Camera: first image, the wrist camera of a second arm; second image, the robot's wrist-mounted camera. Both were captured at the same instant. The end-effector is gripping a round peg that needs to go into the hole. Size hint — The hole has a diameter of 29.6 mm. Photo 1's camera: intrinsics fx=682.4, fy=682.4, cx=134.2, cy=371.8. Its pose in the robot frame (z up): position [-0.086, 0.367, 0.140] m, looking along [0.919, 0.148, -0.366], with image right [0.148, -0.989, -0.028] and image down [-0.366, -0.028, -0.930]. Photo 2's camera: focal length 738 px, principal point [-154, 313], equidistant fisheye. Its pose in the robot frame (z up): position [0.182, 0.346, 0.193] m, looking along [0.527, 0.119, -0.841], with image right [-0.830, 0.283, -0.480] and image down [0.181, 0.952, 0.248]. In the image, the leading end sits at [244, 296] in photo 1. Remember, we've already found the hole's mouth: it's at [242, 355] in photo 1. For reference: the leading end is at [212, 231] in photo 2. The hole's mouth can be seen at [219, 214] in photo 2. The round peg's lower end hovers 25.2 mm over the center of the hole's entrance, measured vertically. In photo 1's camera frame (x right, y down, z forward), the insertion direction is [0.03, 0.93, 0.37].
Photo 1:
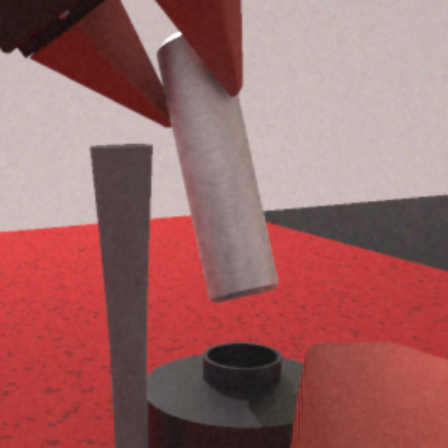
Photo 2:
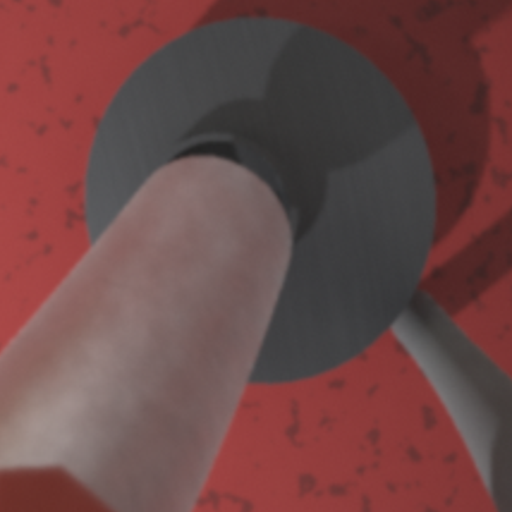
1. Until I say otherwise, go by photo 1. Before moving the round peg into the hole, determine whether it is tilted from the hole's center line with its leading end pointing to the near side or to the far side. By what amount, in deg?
17 deg to the near side

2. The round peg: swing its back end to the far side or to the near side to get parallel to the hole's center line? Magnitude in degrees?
17 deg to the near side

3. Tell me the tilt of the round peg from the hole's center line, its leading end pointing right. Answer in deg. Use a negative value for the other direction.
14

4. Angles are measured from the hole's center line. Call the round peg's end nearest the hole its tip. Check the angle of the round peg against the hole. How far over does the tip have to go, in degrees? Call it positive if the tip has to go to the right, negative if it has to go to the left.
-14°
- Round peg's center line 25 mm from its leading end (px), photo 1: [231, 236]
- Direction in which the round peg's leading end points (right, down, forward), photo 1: [0.22, 0.97, 0.04]
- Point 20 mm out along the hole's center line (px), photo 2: [218, 228]
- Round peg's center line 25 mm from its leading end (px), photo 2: [171, 306]
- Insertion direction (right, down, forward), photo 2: [0.48, -0.25, 0.84]
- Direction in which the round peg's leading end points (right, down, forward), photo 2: [0.62, -0.51, 0.60]
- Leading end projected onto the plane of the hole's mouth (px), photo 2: [214, 213]
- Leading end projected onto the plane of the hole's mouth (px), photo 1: [242, 354]

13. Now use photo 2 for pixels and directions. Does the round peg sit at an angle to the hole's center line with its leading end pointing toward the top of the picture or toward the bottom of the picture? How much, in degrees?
18 deg up
